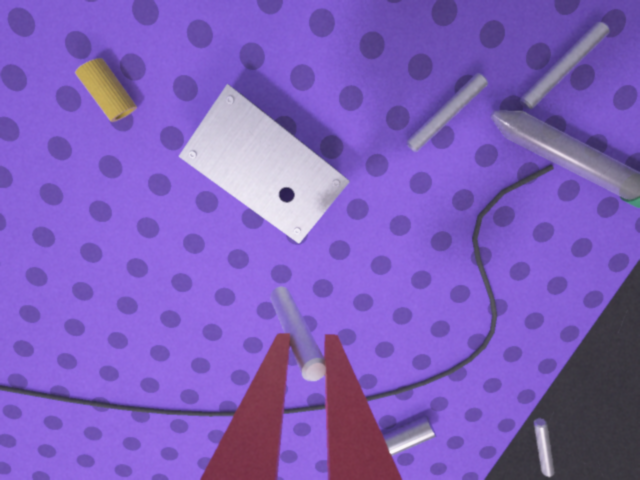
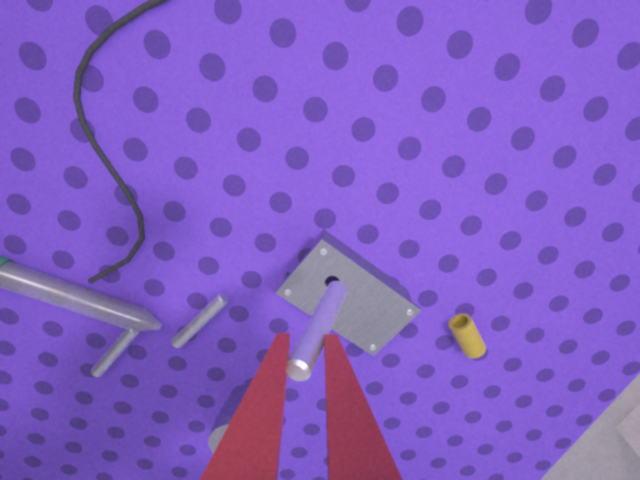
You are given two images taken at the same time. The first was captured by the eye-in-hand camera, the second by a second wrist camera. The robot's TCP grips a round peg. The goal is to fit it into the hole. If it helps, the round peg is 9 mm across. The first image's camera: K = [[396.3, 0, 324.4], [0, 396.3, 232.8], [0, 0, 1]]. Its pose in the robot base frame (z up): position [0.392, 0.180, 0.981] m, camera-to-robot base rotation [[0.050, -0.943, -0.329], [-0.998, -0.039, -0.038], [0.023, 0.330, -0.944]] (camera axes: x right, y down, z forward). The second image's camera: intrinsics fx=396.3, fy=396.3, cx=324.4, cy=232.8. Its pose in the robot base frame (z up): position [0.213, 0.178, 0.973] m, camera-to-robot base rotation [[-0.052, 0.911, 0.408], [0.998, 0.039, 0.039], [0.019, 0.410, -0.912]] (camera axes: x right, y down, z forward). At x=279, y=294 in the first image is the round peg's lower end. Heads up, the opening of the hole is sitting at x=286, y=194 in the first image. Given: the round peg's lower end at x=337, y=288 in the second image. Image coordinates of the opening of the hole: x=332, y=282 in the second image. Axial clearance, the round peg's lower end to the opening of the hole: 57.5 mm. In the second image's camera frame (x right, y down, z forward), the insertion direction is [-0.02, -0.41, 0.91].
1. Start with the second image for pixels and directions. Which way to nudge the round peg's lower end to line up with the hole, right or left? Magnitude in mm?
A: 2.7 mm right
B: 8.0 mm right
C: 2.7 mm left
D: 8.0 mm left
C
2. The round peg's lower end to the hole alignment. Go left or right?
Left
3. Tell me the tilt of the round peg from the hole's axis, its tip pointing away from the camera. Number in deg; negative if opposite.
+2
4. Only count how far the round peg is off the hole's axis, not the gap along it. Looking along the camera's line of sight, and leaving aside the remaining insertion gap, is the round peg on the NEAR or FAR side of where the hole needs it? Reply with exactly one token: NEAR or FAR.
NEAR
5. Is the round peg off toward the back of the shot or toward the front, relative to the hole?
Toward the front
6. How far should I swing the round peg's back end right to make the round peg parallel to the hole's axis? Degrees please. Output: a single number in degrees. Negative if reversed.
+17
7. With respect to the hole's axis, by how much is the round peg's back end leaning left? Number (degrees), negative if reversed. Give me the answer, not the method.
+17
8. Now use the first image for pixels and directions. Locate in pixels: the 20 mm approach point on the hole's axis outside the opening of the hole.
x=284, y=204
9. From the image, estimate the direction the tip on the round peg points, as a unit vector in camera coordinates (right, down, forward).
[-0.32, -0.32, 0.89]
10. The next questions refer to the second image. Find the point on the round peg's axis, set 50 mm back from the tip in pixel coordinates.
x=300, y=364
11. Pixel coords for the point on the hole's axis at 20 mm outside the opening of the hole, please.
x=333, y=300
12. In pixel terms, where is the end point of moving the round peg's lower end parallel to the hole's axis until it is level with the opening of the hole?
x=333, y=235
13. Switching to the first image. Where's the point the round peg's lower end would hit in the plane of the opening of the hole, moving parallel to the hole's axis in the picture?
x=288, y=247
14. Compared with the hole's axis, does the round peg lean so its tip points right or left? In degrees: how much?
Left, 17°
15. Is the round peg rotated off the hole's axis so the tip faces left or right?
Left
